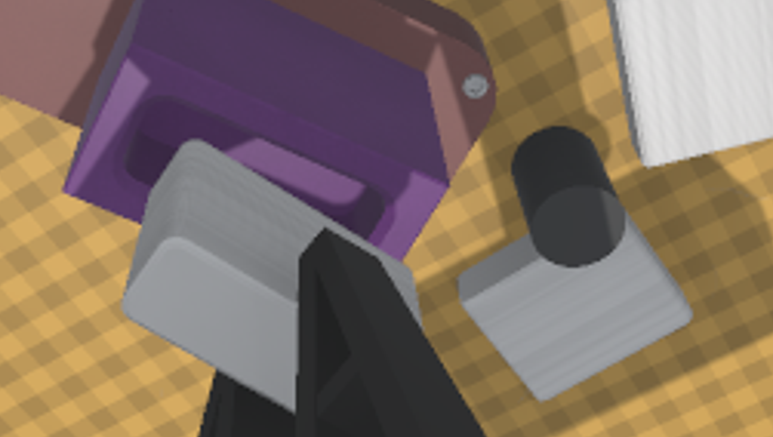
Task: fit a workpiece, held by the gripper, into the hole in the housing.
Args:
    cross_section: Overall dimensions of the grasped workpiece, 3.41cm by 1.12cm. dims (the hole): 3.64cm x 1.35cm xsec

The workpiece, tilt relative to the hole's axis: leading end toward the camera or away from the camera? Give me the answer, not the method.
away

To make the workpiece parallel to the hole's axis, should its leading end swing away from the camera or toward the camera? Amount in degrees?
toward, 6 degrees

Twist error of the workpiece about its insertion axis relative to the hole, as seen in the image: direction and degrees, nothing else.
clockwise 8°

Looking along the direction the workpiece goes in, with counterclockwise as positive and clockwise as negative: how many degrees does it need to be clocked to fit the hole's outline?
8°

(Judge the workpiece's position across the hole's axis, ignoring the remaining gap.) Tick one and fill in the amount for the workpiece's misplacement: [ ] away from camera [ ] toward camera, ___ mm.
Toward camera, 3.6 mm

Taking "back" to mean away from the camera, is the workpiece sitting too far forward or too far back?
too far forward

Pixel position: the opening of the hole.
x=255, y=190

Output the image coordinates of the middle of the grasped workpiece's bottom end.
x=283, y=236

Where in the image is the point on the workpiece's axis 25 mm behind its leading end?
x=281, y=336

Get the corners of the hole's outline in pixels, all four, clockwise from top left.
x=153, y=97, x=394, y=203, x=349, y=275, x=115, y=176

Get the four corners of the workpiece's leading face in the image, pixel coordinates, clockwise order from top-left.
x=192, y=139, x=411, y=273, x=367, y=328, x=151, y=199

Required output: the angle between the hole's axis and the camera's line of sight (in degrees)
29 degrees

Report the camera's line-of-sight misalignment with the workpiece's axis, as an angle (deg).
25 degrees

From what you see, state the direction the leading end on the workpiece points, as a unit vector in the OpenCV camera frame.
[0.00, -0.41, 0.91]

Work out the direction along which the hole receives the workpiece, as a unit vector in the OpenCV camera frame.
[0.00, -0.50, 0.87]

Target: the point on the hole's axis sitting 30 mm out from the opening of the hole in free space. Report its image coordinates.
x=248, y=312

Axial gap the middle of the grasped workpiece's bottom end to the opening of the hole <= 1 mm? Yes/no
no

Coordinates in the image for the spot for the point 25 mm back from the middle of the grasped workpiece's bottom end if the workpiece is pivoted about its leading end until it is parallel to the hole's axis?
x=281, y=356

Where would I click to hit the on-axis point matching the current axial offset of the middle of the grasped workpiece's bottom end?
x=251, y=260

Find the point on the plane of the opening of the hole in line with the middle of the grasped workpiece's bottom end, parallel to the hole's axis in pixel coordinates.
x=284, y=168
